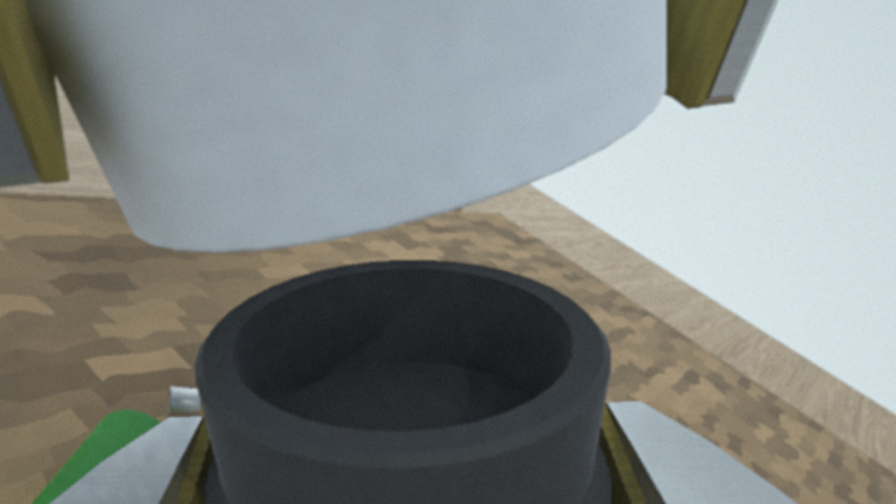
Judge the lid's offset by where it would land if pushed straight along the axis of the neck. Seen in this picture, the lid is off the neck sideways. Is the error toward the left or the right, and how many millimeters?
Toward the left, 0.9 mm
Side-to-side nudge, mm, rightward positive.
0.9 mm
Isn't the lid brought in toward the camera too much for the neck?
No
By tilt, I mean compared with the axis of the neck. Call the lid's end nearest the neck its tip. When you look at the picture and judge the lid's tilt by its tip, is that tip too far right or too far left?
The tip is too far right.
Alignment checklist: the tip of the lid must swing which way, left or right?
left
